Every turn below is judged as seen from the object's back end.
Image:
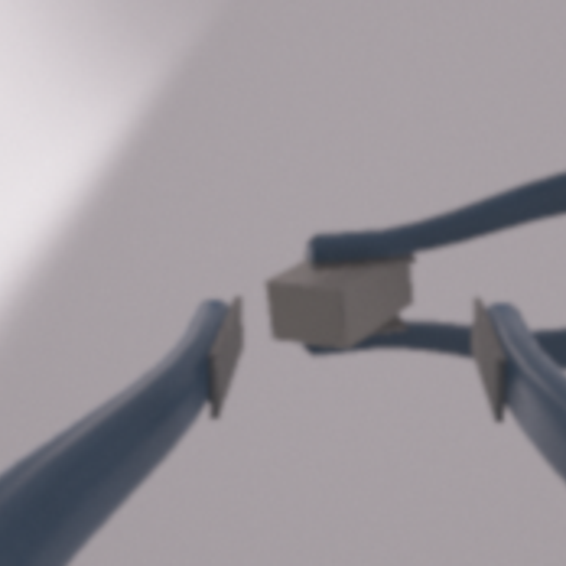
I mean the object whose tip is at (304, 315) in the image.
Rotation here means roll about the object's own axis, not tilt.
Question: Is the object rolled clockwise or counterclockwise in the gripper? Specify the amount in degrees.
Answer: 14 degrees clockwise
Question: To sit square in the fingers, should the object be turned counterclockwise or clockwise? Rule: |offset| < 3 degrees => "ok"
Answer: Counterclockwise
